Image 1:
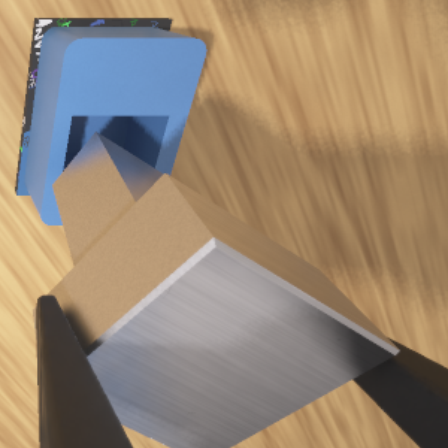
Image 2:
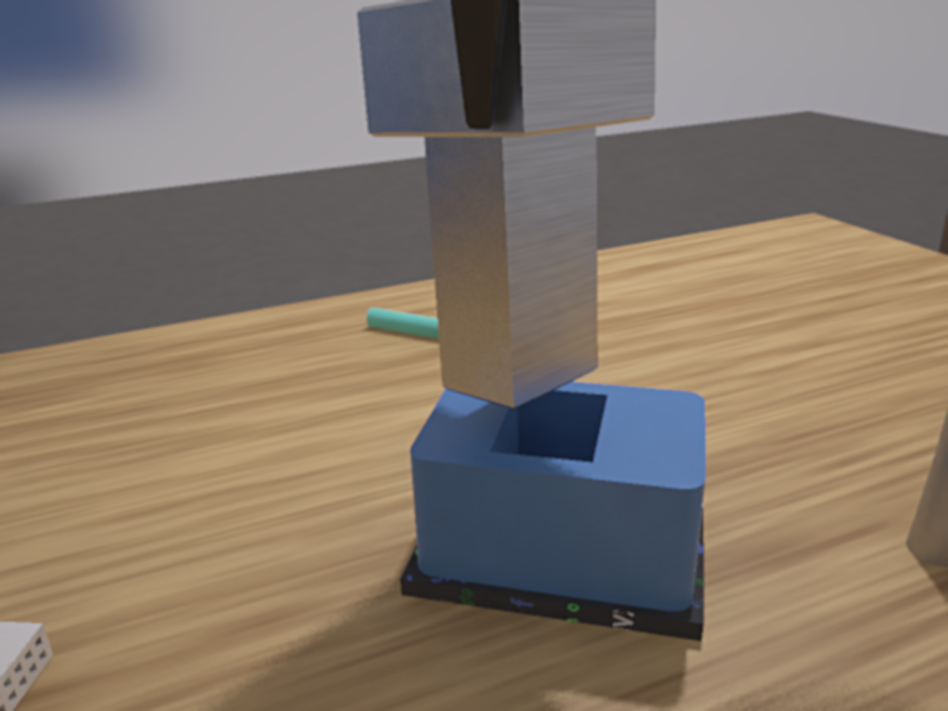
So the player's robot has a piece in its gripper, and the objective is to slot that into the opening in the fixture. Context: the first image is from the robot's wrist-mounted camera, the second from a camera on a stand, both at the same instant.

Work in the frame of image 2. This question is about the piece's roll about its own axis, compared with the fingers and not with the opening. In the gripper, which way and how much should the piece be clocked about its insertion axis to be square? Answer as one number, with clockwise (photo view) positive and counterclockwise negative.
-29°
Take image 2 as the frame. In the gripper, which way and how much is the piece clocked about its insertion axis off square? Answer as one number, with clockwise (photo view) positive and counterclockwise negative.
29°
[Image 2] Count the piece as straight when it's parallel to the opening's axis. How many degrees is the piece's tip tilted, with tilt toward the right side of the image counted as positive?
2°
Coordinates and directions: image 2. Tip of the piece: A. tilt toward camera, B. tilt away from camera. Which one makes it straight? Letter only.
B
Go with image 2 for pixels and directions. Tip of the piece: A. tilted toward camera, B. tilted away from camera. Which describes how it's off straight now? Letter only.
A
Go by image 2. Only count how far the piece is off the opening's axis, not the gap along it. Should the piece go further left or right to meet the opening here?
right
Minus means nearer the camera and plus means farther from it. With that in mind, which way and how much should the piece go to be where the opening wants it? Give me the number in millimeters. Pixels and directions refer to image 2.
-4 mm
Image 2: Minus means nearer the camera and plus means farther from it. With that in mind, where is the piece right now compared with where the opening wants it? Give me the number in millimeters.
+4 mm
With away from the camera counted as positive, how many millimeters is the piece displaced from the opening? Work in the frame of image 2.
4 mm
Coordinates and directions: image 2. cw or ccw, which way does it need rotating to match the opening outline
ccw
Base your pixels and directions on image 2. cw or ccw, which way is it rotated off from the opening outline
cw
